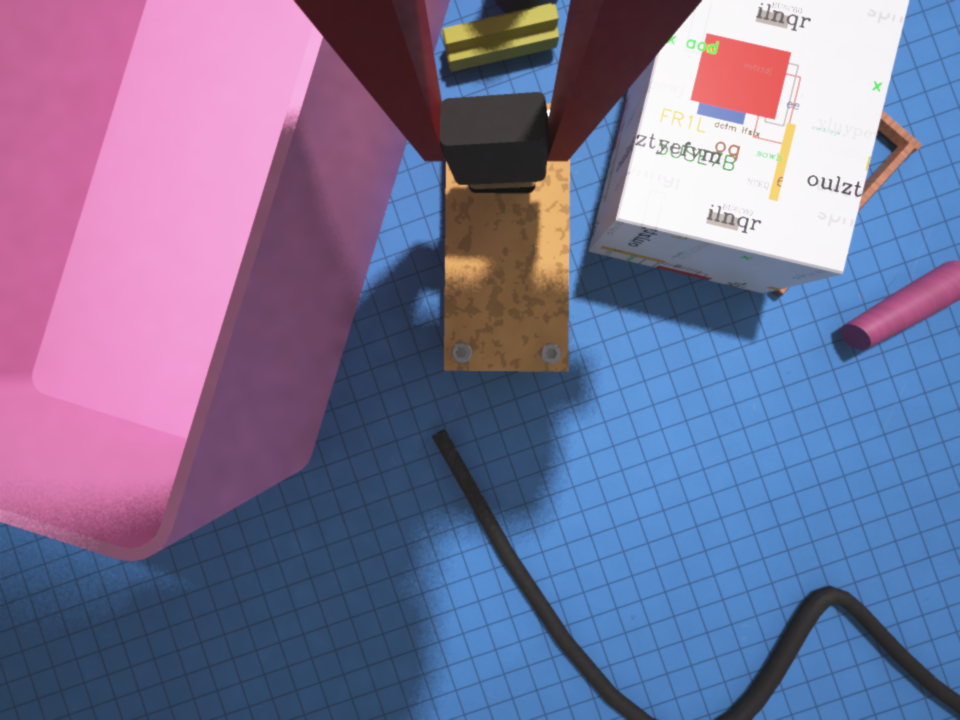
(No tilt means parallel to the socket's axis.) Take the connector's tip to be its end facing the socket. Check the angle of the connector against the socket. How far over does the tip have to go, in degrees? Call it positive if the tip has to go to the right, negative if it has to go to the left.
-5.9°

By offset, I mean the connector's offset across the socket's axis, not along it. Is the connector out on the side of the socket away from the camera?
No
